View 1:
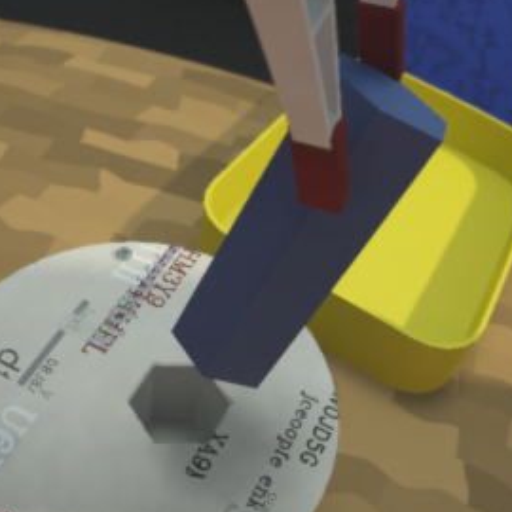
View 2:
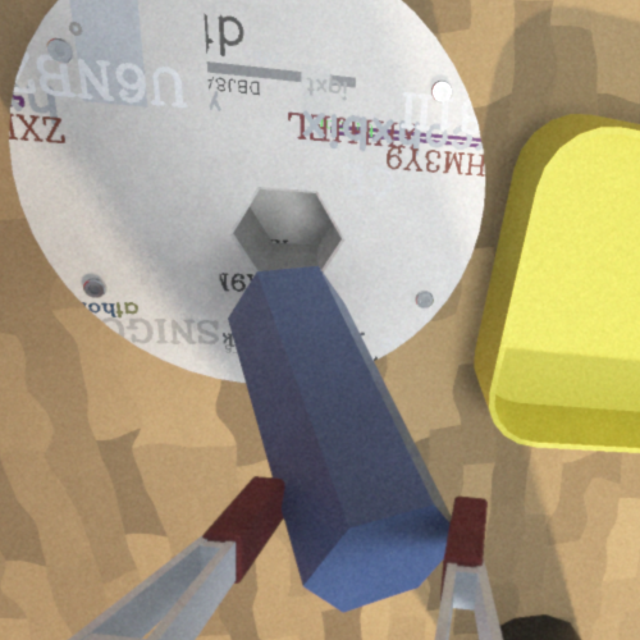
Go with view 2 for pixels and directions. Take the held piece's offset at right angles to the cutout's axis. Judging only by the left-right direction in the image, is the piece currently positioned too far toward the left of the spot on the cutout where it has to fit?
No

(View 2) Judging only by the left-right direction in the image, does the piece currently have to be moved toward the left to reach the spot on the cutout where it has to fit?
Yes

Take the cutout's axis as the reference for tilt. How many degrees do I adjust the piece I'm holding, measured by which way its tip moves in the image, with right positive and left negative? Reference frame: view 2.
18°

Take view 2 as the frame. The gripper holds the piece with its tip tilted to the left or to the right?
The tip is tilted to the left.

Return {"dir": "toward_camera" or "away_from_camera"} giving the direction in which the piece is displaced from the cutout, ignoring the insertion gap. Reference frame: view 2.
{"dir": "away_from_camera"}

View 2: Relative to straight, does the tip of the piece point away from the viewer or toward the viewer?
toward

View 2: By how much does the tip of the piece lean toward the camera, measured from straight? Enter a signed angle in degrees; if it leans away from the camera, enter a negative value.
9°
